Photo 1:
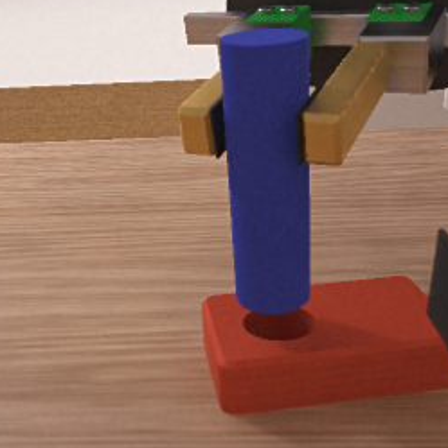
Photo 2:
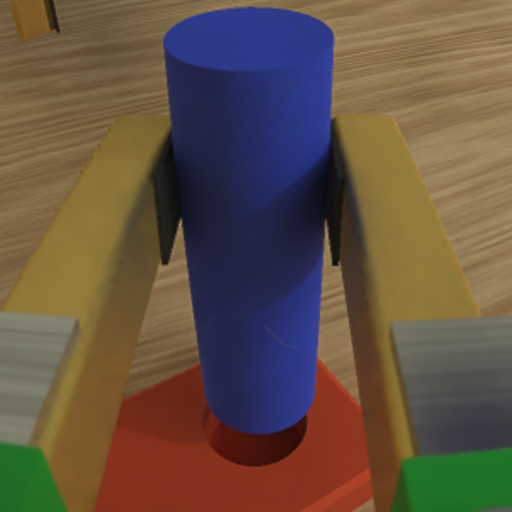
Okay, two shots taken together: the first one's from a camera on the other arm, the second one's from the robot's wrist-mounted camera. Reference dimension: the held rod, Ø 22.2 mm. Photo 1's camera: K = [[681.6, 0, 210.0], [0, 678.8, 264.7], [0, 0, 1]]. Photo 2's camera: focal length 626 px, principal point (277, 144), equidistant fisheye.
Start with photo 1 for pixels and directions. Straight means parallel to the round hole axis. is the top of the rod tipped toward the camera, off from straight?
yes
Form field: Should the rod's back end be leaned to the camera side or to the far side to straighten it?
The back end should be leaned 4° to the far side.
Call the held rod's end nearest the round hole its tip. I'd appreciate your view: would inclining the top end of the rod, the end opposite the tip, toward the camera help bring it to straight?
No
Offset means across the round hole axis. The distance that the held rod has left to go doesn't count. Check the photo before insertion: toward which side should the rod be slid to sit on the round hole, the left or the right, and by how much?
The right, 2 mm
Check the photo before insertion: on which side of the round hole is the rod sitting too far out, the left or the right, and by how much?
The left, 2 mm
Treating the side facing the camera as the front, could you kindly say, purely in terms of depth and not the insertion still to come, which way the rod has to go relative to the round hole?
Toward the back
